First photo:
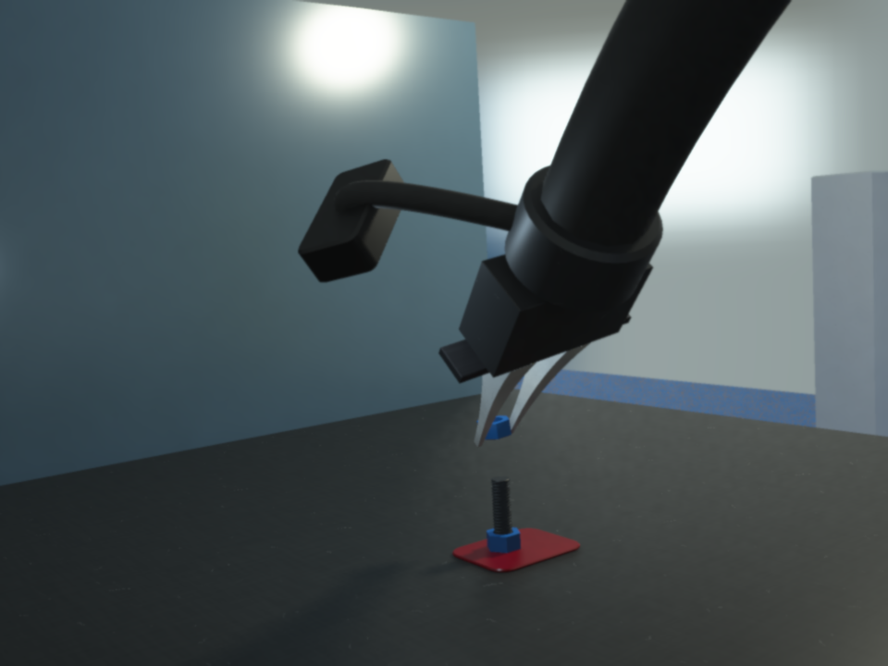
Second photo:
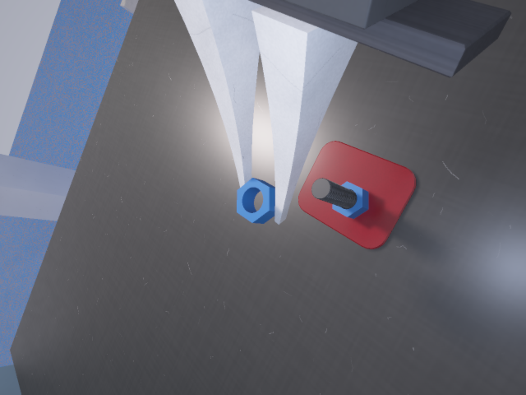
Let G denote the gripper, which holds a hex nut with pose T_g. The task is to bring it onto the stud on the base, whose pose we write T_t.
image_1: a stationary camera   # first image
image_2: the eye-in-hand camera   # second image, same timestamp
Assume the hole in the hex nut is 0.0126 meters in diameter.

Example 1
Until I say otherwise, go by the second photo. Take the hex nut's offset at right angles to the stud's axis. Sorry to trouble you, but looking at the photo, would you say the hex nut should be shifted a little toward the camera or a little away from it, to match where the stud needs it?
toward
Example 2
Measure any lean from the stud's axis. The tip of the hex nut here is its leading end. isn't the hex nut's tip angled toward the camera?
no
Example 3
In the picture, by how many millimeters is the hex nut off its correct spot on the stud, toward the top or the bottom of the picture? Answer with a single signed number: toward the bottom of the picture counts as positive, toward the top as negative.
+15.8 mm
